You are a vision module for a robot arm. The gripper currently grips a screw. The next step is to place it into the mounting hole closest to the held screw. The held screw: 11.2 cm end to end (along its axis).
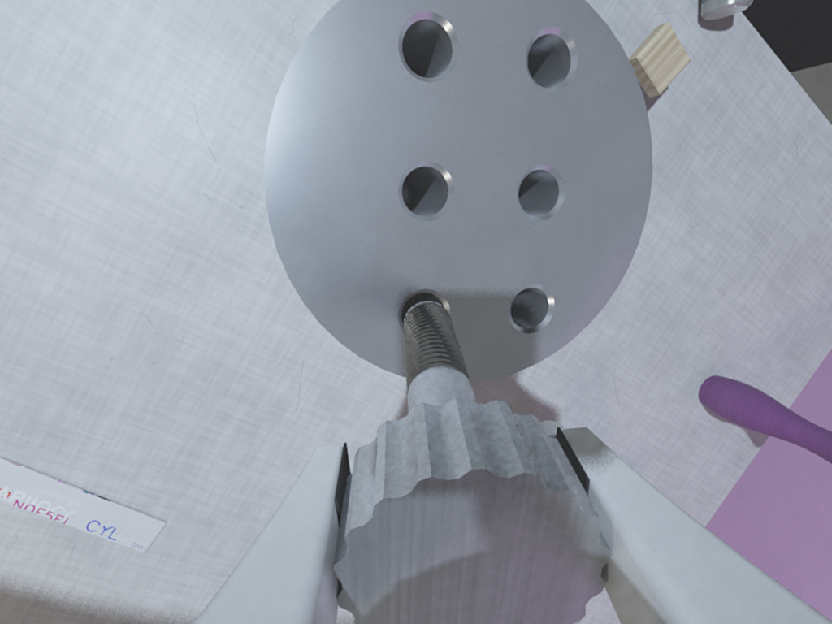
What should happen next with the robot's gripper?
Tilt the screw's tail end 12 degrees to the right and 7 degrees toward the top of the picture, pivoting on its tip. Shift the screw 4.9 mm to the right and 2.9 mm toward the bottom of the picture. Then push it straight in.
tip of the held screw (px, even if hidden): [427, 322]
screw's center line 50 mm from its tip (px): [438, 387]
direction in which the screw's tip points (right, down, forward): [-0.05, -0.37, 0.93]
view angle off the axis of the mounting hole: 22 degrees
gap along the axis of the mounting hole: 21.1 mm
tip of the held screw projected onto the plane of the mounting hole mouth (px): [414, 310]
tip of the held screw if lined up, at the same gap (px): [438, 328]
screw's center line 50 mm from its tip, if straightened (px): [473, 367]
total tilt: 14 degrees
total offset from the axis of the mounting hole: 5.7 mm
